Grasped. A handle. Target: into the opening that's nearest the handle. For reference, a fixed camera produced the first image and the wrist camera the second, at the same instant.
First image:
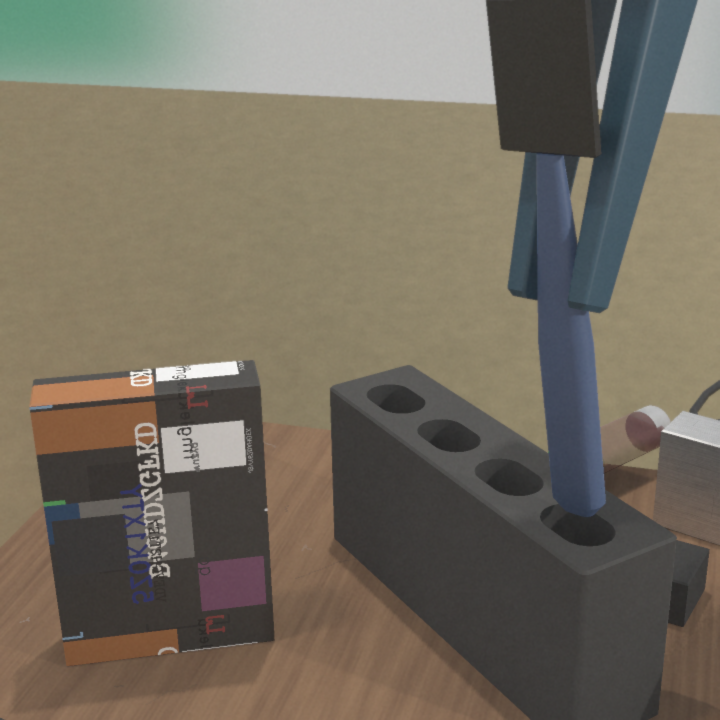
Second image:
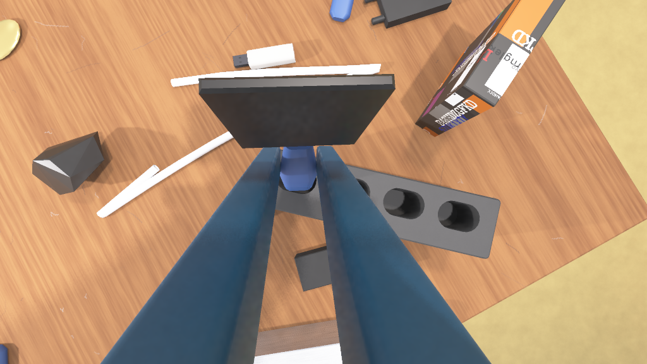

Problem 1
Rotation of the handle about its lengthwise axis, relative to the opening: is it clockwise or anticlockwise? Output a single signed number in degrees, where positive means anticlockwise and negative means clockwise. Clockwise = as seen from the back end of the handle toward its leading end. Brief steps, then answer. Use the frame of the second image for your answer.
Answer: Across its leading end, its midline runs from (290, 184) to (306, 183)
Matched to the opening, that would run from (290, 181) to (306, 185)
So it's rolled about 16° anticlockwise
=> 16
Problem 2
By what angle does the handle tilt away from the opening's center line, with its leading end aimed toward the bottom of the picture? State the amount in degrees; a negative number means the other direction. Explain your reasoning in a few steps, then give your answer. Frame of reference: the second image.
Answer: Leading end at (298, 183)
50 mm back along its center line: (298, 172)
If it were straight, that would be at (287, 181)
The difference has a component of 9.4 px toward the top of the picture
At about 2.24 px/mm, that's 9.4 / 2.24 = 4.2 mm
Its back end leans asin(4.2 / 50) = 5° that way, so its leading end points toward the bottom of the picture
=> 5
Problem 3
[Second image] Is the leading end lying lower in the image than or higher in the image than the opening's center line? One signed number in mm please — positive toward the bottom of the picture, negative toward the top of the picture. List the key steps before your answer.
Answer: Leading end at (298, 183), opening at (296, 178)
Gap along the axis ≈ 2.8 mm
Pushed straight in, it lands at (298, 183)
Its miss has a component of 5.2 px toward the bottom of the picture
Scale that way ≈ 1.65 px/mm
Offset = 5.2 / 1.65 = 3.2 mm
=> 3.2
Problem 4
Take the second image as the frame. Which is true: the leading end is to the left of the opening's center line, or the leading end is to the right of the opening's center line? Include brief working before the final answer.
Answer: Leading end at (298, 183), opening at (296, 178)
Gap along the axis ≈ 2.8 mm
Pushed straight in, it lands at (298, 183)
Its miss has a component of 2.7 px to the right
Scale that way ≈ 1.65 px/mm
Offset = 2.7 / 1.65 = 1.6 mm
=> right
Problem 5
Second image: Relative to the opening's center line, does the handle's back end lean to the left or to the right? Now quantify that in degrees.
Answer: 6 deg right
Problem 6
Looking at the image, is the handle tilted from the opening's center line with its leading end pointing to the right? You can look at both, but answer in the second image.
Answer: no
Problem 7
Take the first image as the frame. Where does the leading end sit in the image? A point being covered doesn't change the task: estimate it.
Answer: (579, 509)
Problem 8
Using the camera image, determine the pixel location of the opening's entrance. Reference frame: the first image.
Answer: (577, 524)
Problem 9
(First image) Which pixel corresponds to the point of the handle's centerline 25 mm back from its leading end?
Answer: (573, 435)
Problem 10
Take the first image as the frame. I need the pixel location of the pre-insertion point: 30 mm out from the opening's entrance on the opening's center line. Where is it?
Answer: (583, 434)
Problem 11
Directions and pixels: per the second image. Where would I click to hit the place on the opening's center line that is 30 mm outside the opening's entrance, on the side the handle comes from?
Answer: (290, 176)
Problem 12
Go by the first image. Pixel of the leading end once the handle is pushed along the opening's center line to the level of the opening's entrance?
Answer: (579, 518)
